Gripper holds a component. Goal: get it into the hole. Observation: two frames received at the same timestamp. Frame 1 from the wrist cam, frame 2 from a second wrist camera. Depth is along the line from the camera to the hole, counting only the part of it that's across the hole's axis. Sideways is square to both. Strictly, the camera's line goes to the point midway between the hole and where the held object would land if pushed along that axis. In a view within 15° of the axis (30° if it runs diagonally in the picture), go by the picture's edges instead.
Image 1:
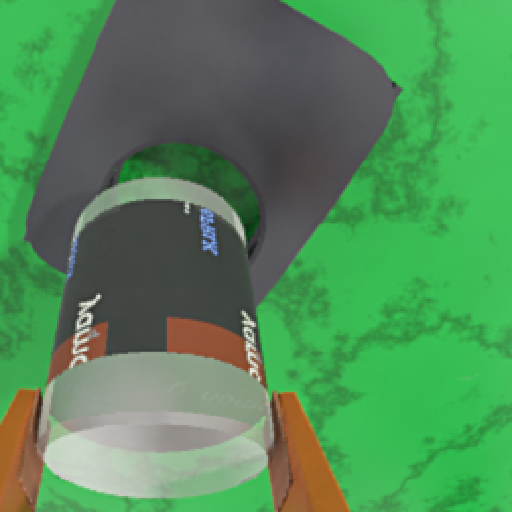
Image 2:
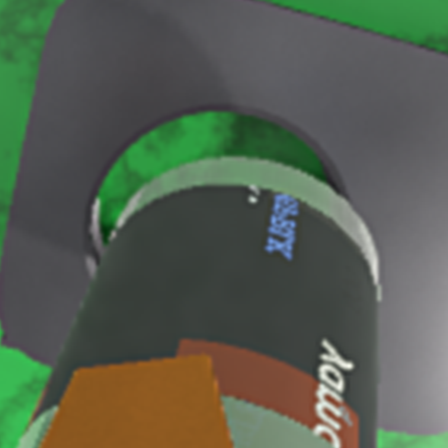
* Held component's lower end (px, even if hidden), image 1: (159, 242)
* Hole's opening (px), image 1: (179, 221)
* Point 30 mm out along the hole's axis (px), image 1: (161, 260)
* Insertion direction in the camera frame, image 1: [0.24, -0.39, 0.89]
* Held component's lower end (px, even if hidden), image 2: (244, 267)
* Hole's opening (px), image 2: (219, 238)
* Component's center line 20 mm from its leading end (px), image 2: (230, 330)
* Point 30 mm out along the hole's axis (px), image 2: (229, 289)
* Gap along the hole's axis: 24.9 mm
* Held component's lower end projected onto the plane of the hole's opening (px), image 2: (234, 227)
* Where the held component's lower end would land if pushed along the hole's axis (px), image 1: (174, 211)
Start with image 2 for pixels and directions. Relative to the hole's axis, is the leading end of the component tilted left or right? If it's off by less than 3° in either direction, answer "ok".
Right
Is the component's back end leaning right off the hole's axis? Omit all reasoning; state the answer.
No
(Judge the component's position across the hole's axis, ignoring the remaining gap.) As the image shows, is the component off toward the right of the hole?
Yes
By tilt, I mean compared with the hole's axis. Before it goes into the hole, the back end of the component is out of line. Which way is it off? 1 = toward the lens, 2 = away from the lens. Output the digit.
2
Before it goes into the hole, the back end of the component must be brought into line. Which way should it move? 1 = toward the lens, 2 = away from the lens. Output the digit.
1
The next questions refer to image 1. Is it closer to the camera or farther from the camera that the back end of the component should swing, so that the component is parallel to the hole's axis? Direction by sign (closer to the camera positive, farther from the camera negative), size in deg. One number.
10
